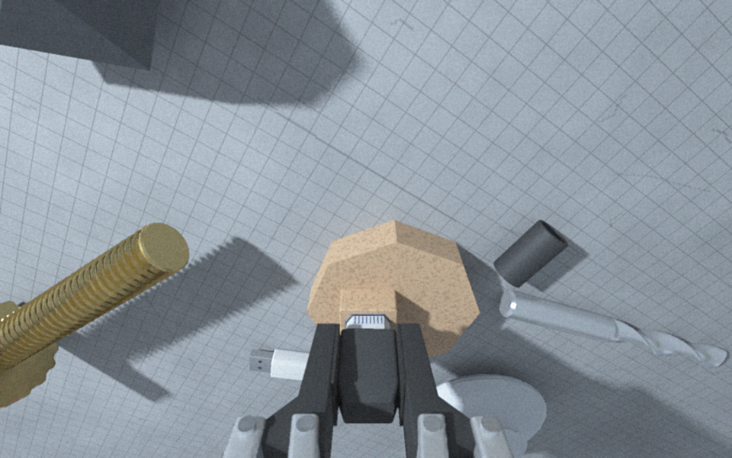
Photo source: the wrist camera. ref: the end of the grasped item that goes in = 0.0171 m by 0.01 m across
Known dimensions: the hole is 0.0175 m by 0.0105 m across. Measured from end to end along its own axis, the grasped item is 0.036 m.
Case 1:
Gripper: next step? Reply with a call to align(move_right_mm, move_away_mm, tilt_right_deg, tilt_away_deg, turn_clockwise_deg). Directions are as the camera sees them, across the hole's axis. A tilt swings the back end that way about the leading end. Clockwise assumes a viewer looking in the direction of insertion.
align(0.0, 0.0, 0, 0, 0)

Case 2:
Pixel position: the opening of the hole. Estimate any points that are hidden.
(368, 324)

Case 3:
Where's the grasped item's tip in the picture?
(368, 324)

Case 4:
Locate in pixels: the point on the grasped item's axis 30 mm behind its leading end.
(368, 394)

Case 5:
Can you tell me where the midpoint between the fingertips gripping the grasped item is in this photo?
(368, 344)

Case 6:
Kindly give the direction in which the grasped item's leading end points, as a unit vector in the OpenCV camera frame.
[0.00, -0.54, 0.84]

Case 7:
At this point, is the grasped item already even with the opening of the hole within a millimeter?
yes

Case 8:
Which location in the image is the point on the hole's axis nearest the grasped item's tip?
(368, 324)

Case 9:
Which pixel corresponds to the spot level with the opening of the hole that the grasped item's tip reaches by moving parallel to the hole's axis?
(368, 324)
